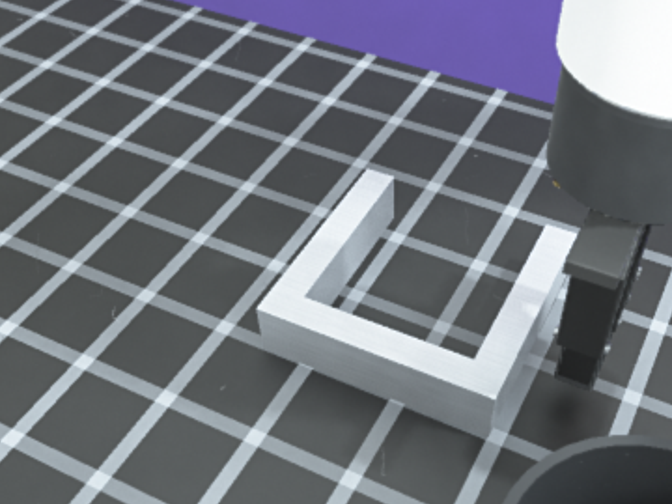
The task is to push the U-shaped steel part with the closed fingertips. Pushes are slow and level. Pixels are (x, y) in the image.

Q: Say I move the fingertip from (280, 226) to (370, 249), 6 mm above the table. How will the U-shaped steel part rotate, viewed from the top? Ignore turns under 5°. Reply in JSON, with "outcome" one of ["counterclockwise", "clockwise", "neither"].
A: {"outcome": "clockwise"}
